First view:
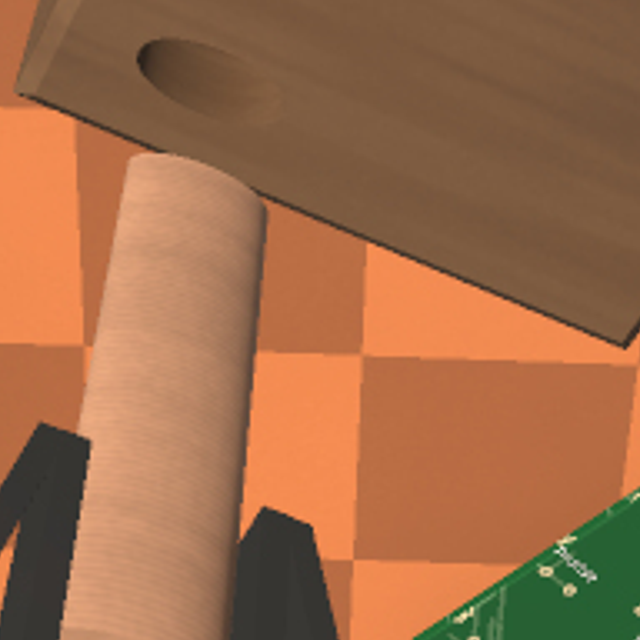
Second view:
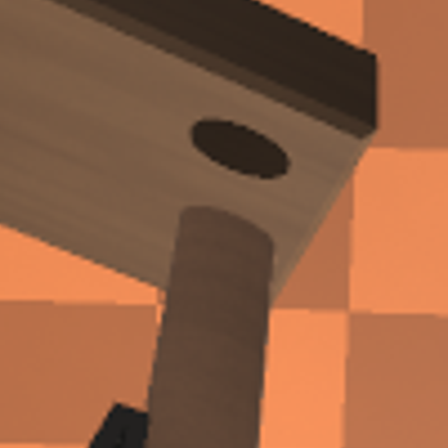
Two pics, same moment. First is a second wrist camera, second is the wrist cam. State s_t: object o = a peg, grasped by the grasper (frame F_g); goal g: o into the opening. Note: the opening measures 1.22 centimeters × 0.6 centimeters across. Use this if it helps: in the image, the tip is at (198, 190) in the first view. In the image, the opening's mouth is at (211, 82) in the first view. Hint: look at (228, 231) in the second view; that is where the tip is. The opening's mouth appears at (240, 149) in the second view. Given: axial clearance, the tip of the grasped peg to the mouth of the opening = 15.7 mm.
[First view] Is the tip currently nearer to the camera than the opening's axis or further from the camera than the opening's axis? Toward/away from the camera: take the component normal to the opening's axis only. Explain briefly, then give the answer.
The first view: tip at (198, 190), opening at (211, 82)
The second view: tip at (228, 231), opening at (240, 149)
Let g be the gap along the axis, d the offset away from the first view's camera, and s the offset to the right in the first view
s ≈ 0.1 mm
In the first view it looks 7.7 mm out along the axis: 0.52 g + 0.85 d = 7.7
In the second view it looks 8.6 mm out along the axis: 0.51 g - 0.86 d - 0.01 s = 8.6
Solving: g = 15.8 mm, d = -0.6 mm
Answer: Nearer
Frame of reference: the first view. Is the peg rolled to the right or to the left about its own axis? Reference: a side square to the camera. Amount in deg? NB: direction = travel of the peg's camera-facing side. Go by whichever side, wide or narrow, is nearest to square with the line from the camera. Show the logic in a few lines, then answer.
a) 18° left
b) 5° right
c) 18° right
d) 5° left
Across its tip, its midline runs from (130, 162) to (265, 218)
Square to the camera, that would run from (124, 180) to (271, 200)
So it's rolled about 18° to the right
Answer: c
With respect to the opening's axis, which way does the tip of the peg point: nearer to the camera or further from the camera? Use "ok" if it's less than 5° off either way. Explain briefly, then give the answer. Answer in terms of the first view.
If it were straight, the peg would be seen about 34° from end-on
It's seen about 34° from end-on
Its rear end leans 34 - 34 = 0°
Answer: ok
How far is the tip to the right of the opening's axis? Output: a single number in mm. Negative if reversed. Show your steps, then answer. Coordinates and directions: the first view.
Tip at (198, 190), opening at (211, 82)
Gap along the axis ≈ 15.7 mm
Pushed straight in, it lands at (214, 75)
Its miss has a component of 1.5 px to the right
Scale that way ≈ 13.14 px/mm
Offset = 1.5 / 13.14 = 0.1 mm
Answer: 0.1
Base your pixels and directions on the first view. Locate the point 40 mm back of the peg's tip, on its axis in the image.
(142, 592)
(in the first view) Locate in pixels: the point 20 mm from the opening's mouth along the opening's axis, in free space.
(190, 233)
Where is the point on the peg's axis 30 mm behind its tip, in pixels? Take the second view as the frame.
(203, 423)
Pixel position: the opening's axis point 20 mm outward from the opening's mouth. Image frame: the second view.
(226, 249)
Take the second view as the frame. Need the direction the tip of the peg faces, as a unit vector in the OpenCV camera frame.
[0.00, -0.55, 0.83]
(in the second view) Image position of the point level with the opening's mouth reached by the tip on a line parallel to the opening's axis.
(238, 153)
